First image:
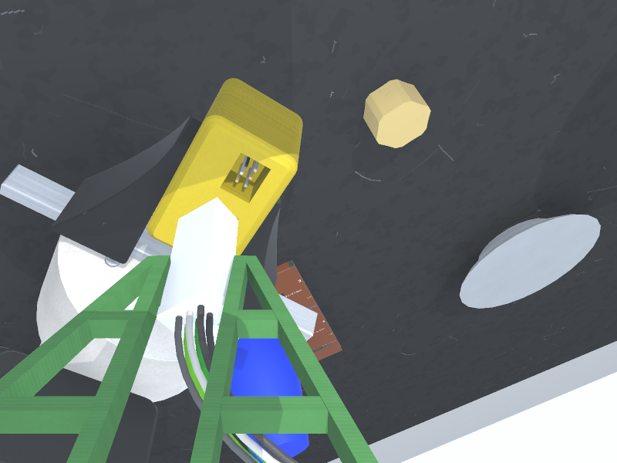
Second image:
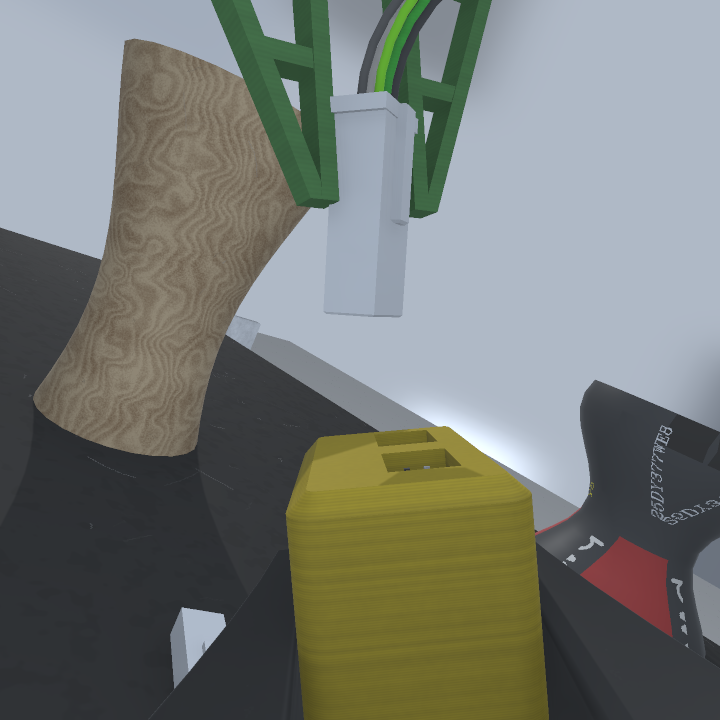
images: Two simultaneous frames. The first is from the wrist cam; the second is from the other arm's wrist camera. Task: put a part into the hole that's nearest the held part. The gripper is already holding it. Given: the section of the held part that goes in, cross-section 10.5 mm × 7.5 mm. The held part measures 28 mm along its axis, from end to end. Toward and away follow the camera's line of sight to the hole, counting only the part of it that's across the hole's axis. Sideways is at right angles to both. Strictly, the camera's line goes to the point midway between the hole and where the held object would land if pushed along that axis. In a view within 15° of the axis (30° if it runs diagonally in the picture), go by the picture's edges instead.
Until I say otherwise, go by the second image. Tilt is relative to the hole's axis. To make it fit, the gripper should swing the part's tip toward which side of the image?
Right
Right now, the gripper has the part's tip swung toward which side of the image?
Left
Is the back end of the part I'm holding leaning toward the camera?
Yes.
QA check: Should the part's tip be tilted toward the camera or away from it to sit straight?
The tip should be tilted 3.4° toward the camera.
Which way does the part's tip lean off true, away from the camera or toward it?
Away
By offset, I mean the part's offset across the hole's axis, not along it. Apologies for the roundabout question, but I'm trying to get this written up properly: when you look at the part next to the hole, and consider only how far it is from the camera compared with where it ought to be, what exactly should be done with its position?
Move it farther from the camera
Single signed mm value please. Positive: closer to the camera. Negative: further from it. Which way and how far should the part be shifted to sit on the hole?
-3.7
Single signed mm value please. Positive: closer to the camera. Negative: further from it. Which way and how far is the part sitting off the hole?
3.7
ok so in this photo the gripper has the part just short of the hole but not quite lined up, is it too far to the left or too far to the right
too far to the left
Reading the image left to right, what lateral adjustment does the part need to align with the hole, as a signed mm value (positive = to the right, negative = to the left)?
+4.2 mm
